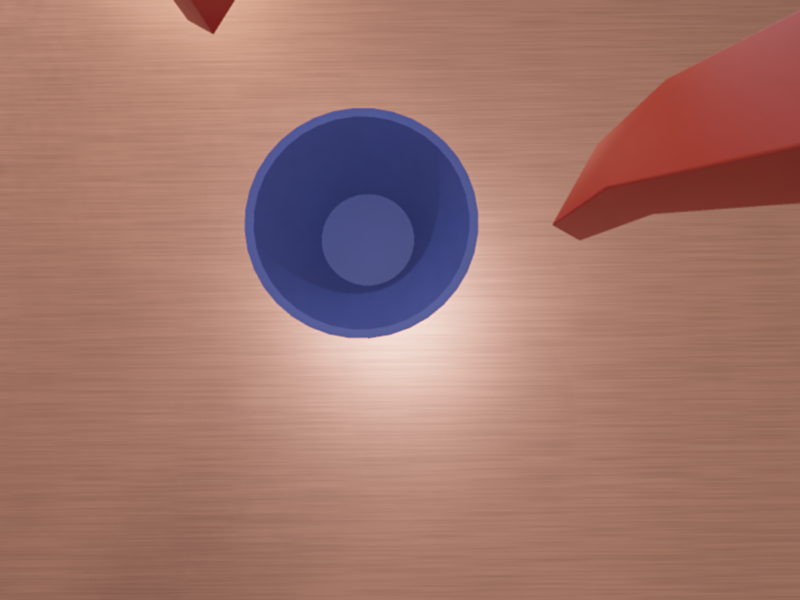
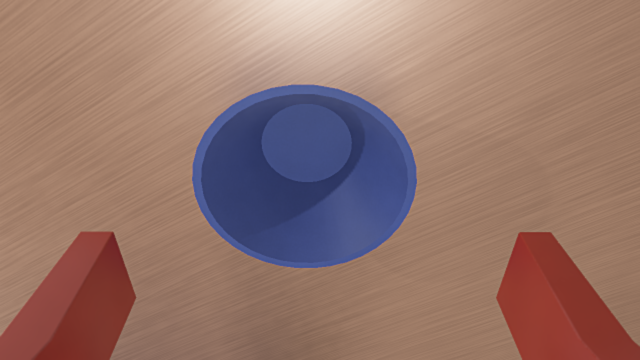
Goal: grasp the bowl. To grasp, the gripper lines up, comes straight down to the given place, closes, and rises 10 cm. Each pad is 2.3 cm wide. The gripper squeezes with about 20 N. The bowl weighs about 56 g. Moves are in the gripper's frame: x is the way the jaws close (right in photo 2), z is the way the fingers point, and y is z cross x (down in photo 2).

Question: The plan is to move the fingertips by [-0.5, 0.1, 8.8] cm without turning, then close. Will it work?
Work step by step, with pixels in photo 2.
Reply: Open fingertips: [191, 112] and [420, 113]
Their height above the table: 1.6 cm
Way in: clear.
The fingers overlap it by 2.3 cm from their tips.
Width at the pads: 8.5 cm
Once gripped, the pads press on it about 5° from head-on.
Weight: about 56 g
Center of mass: [306, 161], 2.4 cm horizontally from the middle of where it's gripped
The pads can hold that.
Answer: Yes

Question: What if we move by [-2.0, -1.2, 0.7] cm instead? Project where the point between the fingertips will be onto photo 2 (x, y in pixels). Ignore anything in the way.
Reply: [236, 210]

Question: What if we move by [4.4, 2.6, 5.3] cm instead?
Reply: [432, 214]
